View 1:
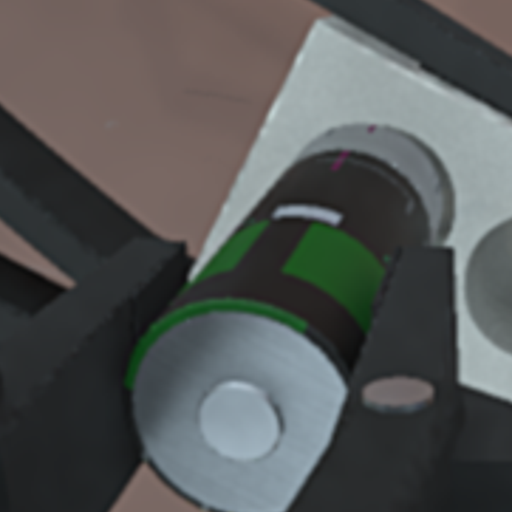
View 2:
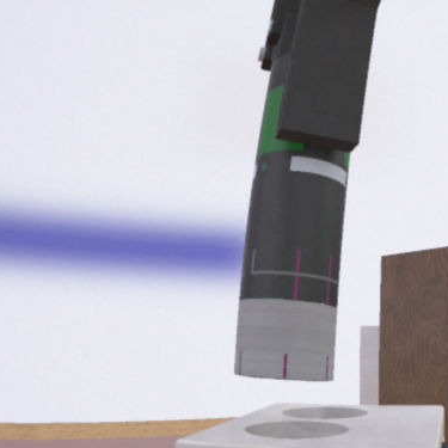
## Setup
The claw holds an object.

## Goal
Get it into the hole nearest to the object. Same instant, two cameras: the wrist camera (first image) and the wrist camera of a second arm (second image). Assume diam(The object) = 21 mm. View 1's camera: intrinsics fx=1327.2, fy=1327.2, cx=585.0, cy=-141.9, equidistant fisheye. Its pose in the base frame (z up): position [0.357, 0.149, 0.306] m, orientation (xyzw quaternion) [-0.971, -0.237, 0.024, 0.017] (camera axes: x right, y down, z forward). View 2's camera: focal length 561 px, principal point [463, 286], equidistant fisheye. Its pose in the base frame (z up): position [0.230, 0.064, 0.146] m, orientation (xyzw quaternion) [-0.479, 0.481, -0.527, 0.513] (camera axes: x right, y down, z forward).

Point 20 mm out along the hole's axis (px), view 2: [295, 333]

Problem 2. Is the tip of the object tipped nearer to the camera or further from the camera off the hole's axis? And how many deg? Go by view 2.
Nearer, 3 degrees
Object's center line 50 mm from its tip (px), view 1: [289, 333]
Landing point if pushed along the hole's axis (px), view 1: [378, 184]
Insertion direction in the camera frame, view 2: [0.00, 1.00, -0.08]

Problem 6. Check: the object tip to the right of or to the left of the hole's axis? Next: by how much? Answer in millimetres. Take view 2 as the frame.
Left, 3 mm

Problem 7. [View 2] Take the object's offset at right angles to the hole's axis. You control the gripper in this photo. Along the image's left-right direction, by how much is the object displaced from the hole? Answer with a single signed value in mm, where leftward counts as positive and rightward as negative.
+3 mm
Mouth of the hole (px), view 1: [377, 202]
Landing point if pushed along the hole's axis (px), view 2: [284, 429]
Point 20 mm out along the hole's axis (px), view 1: [349, 233]
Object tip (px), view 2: [283, 378]
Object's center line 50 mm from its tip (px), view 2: [304, 149]
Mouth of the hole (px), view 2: [296, 429]

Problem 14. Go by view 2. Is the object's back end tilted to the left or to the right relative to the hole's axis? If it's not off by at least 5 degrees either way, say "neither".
neither

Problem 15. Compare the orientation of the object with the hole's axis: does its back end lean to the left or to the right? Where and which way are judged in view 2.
Right
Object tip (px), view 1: [364, 199]
